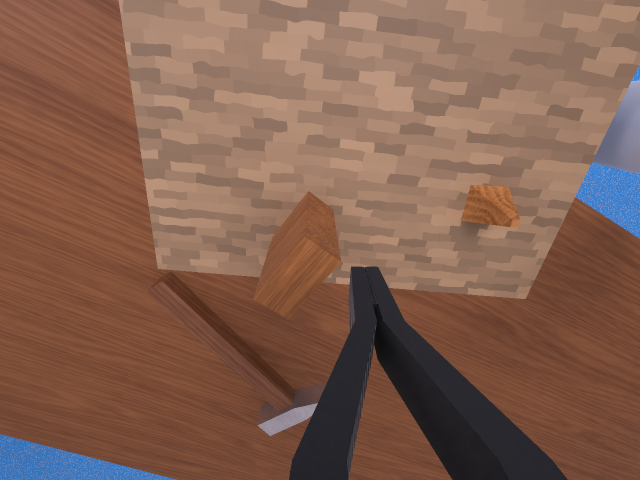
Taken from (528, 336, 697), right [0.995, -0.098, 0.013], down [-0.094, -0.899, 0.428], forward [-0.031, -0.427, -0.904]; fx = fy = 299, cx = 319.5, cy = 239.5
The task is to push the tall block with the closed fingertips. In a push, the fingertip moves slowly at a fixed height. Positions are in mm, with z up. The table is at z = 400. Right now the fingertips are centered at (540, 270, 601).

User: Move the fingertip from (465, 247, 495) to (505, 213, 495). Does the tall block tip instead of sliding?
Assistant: Yes
